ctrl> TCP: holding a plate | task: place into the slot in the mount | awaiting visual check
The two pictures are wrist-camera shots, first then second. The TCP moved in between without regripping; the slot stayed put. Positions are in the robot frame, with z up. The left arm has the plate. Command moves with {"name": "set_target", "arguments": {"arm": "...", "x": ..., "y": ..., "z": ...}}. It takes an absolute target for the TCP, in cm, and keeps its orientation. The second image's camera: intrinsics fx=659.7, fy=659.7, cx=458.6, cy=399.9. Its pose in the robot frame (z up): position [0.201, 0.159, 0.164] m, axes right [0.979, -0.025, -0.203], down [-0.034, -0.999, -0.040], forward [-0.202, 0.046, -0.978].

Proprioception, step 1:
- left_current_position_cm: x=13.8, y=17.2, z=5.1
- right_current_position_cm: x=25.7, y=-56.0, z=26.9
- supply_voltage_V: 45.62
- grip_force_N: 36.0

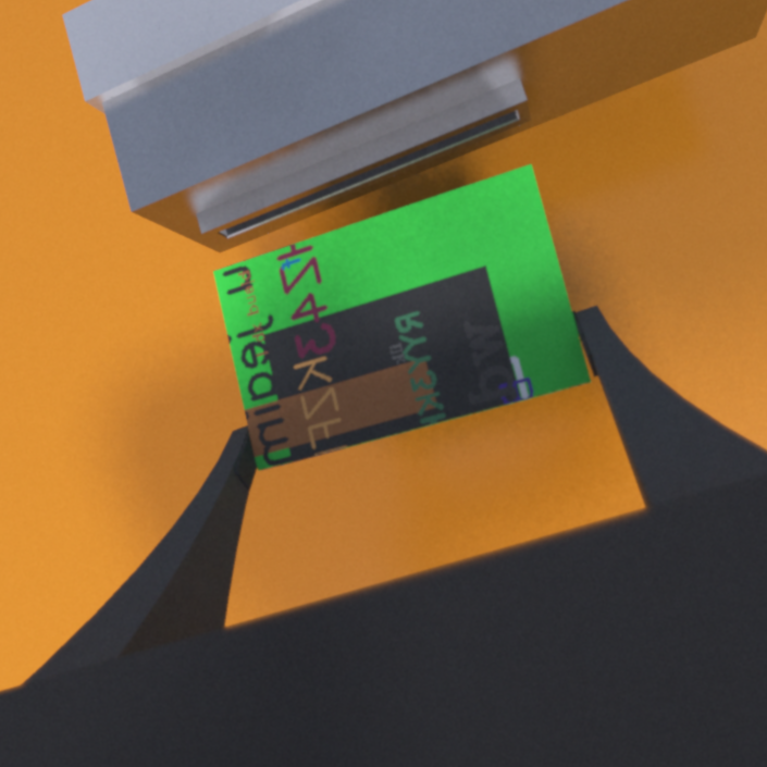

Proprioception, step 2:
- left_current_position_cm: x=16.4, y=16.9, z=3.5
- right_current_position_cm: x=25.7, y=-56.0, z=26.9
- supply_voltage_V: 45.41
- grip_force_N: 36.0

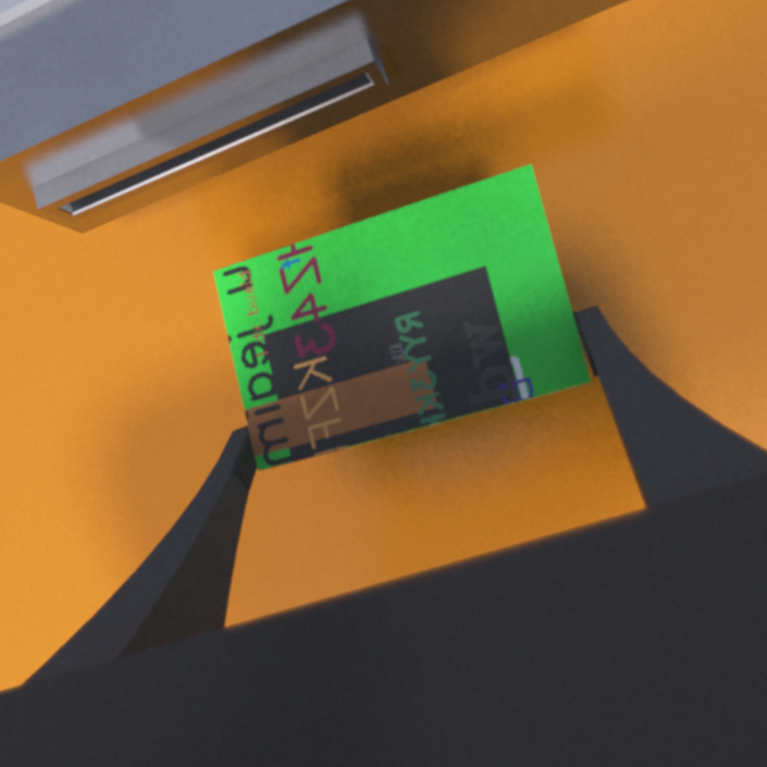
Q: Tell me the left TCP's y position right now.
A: 16.9
